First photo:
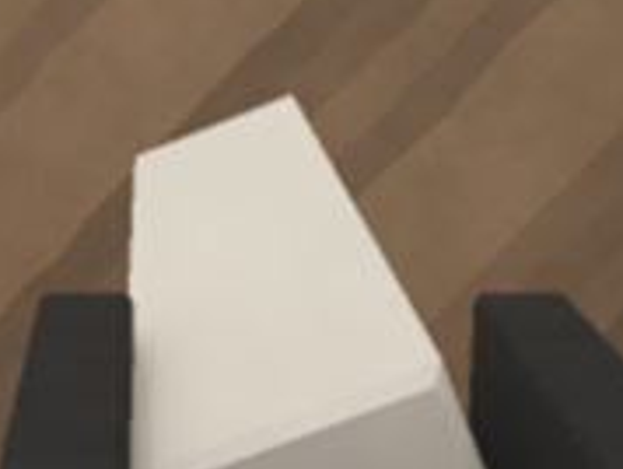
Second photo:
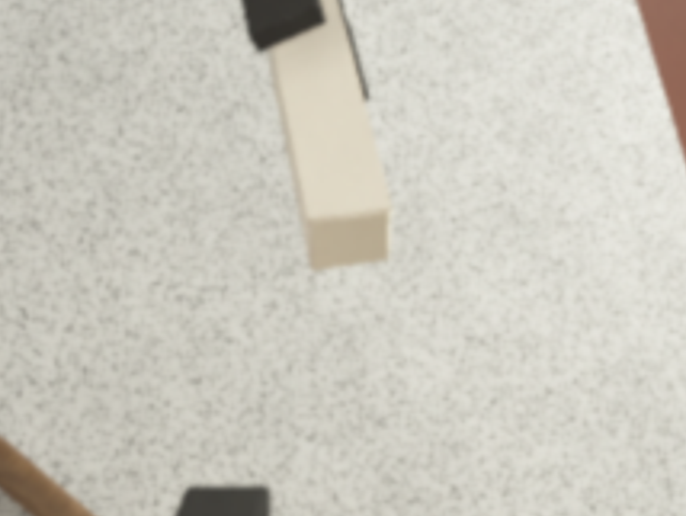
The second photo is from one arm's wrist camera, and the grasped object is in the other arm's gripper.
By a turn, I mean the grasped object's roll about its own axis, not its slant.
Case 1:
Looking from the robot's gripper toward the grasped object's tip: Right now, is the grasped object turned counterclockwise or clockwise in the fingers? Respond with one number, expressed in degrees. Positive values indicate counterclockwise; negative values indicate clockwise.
22
